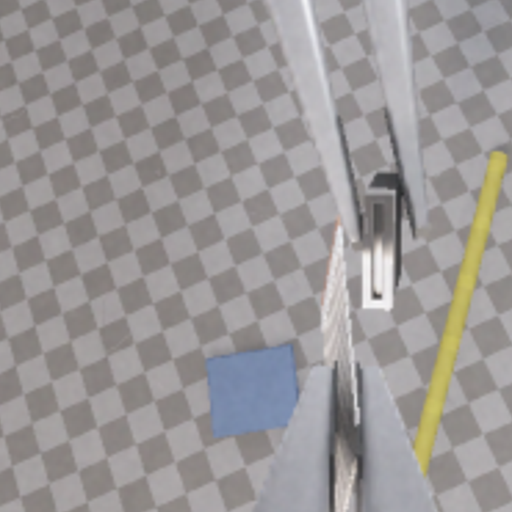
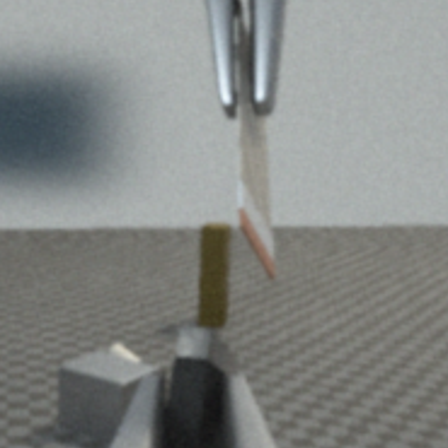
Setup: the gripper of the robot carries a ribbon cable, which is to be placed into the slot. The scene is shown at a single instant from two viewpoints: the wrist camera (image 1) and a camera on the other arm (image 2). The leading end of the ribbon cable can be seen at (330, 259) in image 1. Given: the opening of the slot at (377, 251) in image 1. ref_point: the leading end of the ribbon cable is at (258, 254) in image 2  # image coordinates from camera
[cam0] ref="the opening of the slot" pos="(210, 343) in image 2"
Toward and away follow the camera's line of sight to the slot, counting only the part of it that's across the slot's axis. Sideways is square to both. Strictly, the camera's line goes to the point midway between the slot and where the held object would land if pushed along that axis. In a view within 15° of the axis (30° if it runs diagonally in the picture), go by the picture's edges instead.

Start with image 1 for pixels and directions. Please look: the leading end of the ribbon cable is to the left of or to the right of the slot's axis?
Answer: Left
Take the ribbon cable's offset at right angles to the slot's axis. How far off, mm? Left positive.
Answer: 7.6 mm
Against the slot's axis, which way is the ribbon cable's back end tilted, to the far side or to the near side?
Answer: Far side
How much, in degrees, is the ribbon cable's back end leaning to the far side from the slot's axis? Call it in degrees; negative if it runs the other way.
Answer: +10
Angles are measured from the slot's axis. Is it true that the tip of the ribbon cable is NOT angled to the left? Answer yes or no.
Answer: no
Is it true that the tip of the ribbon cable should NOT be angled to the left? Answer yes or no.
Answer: yes
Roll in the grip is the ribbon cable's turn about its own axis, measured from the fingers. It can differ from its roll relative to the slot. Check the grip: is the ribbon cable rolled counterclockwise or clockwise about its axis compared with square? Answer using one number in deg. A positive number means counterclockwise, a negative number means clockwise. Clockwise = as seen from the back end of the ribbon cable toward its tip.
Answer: -9
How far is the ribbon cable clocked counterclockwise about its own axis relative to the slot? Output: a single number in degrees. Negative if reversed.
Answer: -10
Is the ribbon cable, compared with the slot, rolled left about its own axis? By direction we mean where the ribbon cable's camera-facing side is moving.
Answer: No
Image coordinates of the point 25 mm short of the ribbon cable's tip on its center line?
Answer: (336, 339)
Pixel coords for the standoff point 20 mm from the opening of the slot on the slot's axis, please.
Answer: (366, 280)
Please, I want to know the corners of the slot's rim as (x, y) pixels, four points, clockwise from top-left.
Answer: (373, 203), (382, 204), (381, 299), (372, 298)
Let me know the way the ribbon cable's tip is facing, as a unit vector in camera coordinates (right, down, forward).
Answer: [-0.01, -0.41, 0.91]
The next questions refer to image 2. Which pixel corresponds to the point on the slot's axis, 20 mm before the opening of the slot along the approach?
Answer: (224, 238)
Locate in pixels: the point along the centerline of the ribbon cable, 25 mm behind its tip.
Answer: (253, 151)
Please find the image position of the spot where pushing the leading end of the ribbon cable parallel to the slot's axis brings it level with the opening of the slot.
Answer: (247, 344)
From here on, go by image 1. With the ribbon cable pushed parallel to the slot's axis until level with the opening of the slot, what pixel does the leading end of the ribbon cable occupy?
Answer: (342, 237)
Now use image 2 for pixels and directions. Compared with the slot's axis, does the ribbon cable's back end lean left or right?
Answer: Left
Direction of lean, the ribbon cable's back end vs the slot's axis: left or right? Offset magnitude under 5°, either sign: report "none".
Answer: Left
